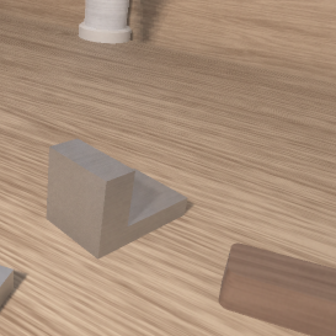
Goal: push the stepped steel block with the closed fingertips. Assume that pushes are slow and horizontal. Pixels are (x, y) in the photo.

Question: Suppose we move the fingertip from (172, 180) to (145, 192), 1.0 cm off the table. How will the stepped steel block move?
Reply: It slides along with almost no turn.
